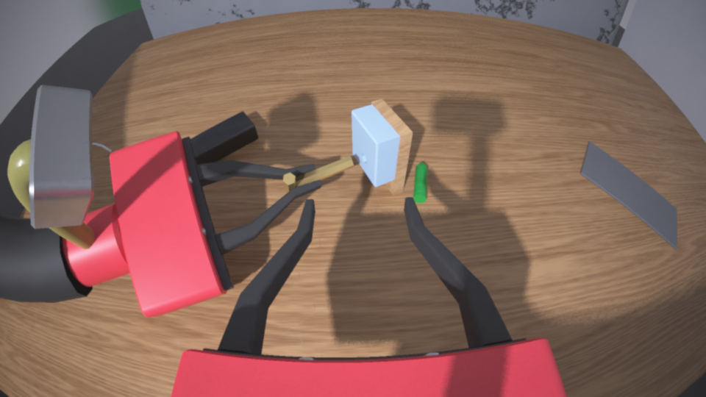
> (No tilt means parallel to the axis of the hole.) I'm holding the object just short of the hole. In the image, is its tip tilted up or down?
Up
